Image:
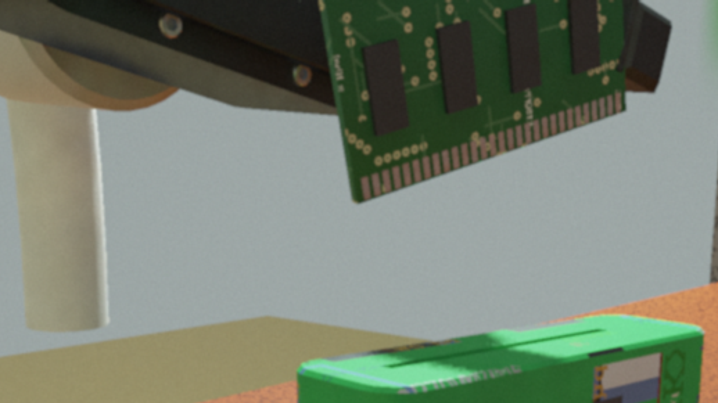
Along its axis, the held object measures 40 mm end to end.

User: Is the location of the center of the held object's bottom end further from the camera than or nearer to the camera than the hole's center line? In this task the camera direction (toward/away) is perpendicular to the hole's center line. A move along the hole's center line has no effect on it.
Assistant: nearer
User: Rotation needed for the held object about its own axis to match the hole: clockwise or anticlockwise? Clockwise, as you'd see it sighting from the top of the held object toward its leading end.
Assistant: anticlockwise
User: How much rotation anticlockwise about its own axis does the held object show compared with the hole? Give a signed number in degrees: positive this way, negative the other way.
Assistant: -10
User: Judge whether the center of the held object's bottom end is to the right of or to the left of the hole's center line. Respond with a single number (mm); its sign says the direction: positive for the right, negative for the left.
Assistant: -2.5
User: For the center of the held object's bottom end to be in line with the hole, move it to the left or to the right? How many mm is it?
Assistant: right, 2.5 mm
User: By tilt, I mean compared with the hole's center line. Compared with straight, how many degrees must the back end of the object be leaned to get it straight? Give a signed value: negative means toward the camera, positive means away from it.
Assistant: +17°
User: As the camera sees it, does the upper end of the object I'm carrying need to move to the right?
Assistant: Yes
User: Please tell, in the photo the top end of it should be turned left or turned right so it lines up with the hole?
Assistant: right
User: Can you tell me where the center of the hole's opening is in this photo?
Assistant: [506, 346]
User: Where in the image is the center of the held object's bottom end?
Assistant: [500, 153]
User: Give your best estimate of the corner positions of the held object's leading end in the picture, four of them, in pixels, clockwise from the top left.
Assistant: [357, 201], [616, 111], [622, 112], [362, 203]
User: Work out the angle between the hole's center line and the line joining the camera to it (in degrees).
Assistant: 80 degrees
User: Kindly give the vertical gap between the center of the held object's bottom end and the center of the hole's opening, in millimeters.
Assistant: 35.0 mm
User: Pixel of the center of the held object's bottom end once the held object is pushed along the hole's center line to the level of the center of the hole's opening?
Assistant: [492, 351]
